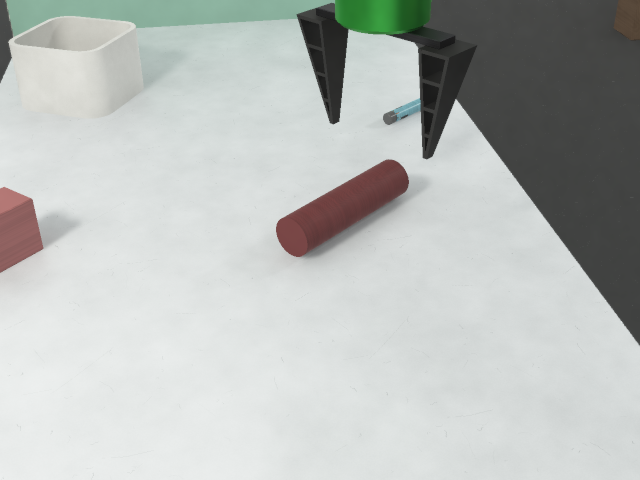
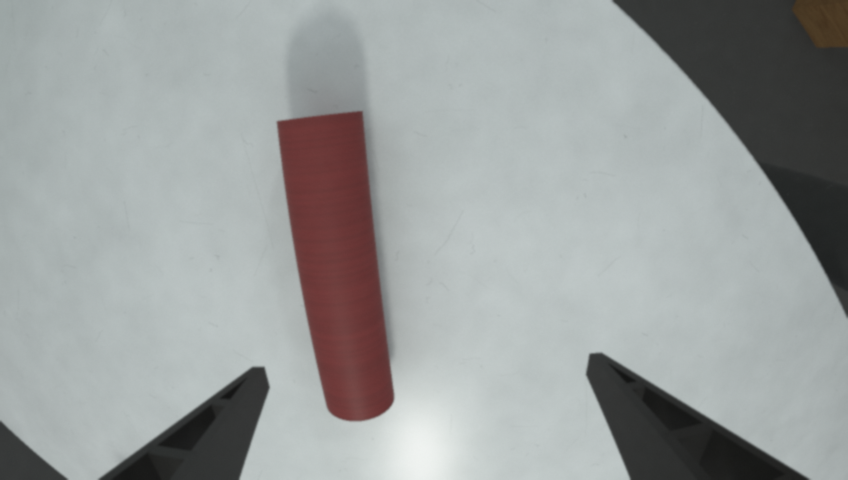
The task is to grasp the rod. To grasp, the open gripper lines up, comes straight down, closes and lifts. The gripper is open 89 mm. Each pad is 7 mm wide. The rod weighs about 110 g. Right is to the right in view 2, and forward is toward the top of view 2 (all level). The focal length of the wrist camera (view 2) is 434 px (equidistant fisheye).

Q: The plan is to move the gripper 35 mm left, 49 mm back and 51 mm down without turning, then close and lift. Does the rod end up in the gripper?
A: No

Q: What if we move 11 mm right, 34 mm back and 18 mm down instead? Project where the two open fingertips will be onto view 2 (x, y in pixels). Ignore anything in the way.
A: (330, 426) and (582, 412)

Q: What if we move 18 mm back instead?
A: (278, 425) and (576, 413)
